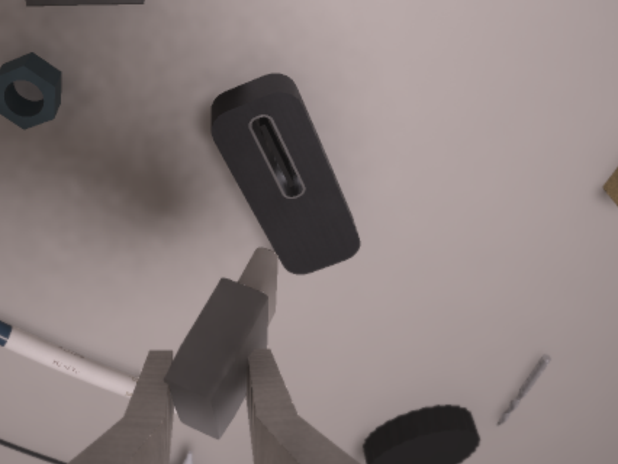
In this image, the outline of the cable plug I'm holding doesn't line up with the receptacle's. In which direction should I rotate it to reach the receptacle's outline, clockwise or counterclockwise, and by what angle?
Counterclockwise, 24°.

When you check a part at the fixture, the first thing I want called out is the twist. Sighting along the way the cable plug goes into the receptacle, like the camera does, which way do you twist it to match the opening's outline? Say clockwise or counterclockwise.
counterclockwise

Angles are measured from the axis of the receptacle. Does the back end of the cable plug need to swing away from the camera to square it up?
No

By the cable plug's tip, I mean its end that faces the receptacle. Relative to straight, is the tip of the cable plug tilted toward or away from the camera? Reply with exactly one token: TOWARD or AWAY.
TOWARD

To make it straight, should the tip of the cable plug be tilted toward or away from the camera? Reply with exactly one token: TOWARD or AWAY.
AWAY

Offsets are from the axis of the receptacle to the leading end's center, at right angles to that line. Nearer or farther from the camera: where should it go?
nearer

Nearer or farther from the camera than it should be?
farther

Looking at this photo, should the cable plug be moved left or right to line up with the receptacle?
It should be moved right.

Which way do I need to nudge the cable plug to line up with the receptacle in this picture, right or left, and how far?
Right, 7 mm

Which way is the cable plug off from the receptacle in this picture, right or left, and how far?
Left, 7 mm

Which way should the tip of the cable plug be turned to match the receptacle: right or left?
Left

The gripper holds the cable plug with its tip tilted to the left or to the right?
The tip is tilted to the right.

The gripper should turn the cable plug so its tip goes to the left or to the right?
So the tip goes to the left.
